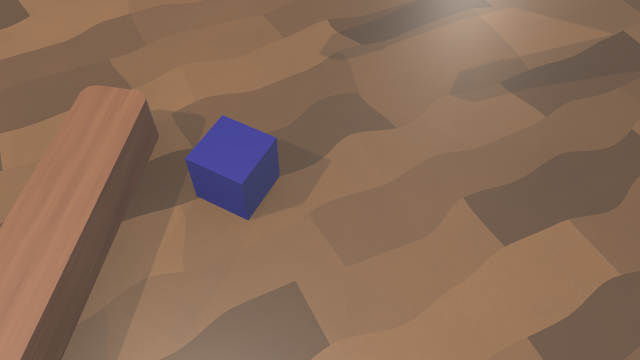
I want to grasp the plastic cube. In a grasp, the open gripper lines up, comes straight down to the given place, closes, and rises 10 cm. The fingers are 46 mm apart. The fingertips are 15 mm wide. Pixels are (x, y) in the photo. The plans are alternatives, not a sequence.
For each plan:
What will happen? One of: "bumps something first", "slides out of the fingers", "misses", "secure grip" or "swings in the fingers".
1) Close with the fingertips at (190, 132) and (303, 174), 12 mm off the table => secure grip
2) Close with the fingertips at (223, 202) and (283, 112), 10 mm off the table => secure grip
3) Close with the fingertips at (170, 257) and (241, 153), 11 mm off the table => bumps something first
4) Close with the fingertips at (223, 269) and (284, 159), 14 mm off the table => bumps something first
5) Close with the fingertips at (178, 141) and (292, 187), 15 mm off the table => secure grip
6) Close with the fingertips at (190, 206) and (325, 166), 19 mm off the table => slides out of the fingers
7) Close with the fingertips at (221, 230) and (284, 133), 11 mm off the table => secure grip
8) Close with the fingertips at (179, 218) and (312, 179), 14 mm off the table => slides out of the fingers
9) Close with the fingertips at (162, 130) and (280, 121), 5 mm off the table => bumps something first
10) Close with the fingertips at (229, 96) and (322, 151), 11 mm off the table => misses
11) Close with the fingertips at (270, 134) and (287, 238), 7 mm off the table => slides out of the fingers
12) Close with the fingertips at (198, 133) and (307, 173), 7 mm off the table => secure grip
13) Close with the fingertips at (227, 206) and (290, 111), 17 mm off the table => secure grip
